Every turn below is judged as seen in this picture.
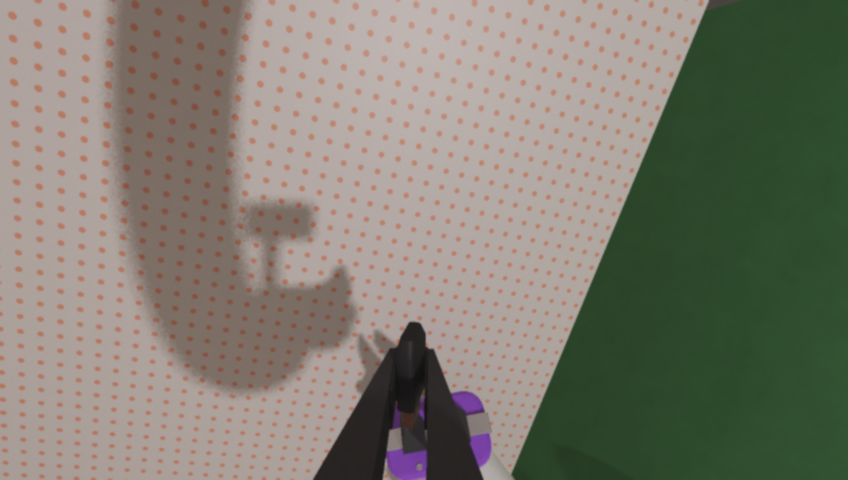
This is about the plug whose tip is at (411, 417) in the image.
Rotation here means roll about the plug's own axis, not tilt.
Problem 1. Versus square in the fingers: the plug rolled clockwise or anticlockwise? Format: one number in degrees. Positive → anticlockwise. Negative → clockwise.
-15.3
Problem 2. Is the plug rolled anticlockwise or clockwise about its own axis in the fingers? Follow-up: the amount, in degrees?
15.3 degrees clockwise
